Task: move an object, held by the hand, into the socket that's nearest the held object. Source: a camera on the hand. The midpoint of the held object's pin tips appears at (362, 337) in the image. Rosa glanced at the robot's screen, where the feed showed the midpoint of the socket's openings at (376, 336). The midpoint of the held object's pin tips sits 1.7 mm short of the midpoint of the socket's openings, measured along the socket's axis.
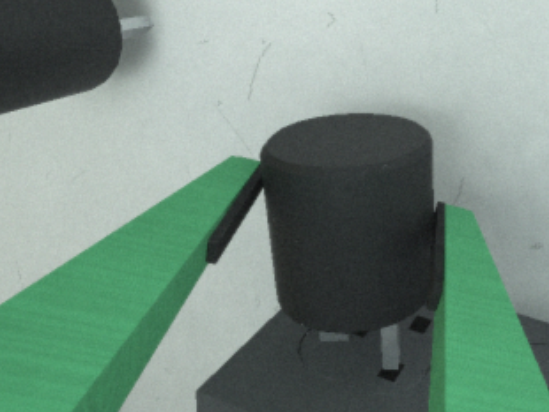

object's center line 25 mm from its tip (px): (356, 261)
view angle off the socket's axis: 50°
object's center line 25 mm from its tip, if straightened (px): (369, 263)
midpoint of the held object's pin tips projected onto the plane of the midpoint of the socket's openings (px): (361, 342)

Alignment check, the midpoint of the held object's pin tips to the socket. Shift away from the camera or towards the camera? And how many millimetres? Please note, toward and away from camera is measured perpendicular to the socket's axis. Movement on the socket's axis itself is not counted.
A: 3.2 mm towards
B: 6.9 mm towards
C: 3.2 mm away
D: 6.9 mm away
C

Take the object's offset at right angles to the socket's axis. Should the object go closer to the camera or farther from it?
Farther

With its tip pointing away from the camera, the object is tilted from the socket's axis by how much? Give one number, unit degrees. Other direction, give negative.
-3

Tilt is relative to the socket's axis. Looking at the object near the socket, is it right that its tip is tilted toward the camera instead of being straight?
Yes

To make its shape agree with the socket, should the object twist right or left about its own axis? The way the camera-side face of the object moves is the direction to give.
left

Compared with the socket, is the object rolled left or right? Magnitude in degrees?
19° right

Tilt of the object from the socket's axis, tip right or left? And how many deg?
8° right

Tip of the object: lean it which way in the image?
Left
